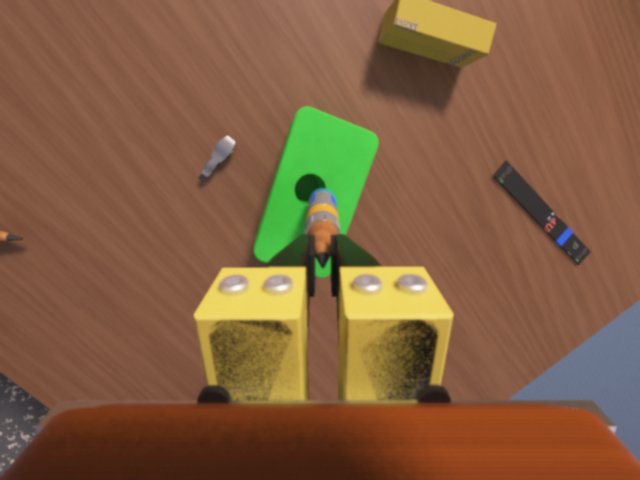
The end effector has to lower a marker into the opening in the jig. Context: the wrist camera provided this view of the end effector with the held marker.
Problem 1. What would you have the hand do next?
Swing the marker's tail end 9 degrees to the right and 10 degrees toward the top of the picture, pivoting on its leading end. Shift the marker 6.7 mm to the left and 6.6 mm toward the top of the picture. Then guide it straight in.
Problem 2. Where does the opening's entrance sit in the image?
(310, 189)
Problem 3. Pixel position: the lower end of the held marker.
(322, 201)
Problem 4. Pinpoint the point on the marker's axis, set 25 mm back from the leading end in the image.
(322, 213)
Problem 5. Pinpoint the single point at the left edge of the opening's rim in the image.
(294, 190)
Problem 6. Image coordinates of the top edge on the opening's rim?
(310, 173)
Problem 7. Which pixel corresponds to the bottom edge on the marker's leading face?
(322, 212)
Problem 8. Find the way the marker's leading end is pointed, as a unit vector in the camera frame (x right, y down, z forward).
[0.01, -0.39, 0.92]
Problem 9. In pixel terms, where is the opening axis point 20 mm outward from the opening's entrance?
(315, 192)
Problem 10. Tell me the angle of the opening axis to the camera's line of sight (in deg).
9
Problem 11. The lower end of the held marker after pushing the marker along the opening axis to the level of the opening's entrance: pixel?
(321, 200)
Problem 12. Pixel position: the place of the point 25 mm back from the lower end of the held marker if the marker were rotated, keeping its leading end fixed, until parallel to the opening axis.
(330, 205)
